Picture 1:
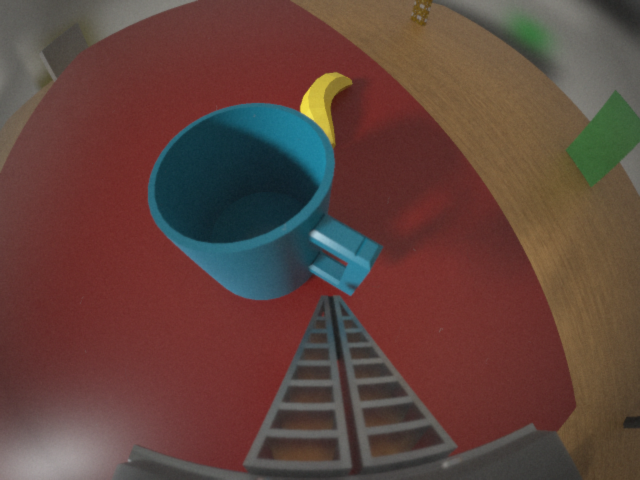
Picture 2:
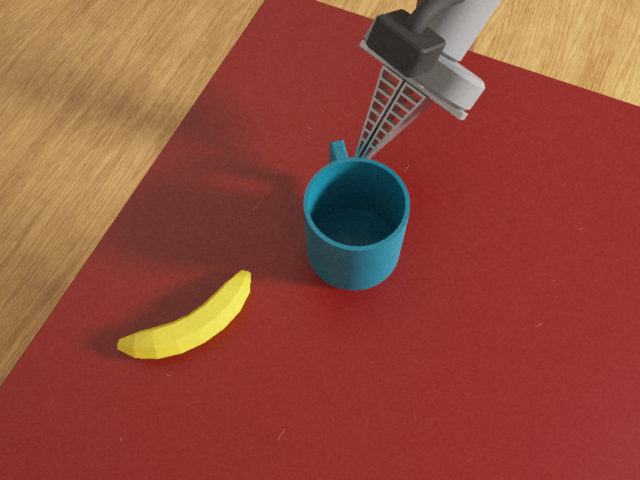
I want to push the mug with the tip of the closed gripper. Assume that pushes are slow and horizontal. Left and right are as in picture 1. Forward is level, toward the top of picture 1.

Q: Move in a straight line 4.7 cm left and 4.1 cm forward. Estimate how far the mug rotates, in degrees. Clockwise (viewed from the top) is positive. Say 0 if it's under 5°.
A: 26

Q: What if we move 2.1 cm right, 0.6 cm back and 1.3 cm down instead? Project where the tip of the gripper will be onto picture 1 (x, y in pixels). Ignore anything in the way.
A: [367, 315]

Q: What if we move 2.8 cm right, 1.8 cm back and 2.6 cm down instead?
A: [376, 339]
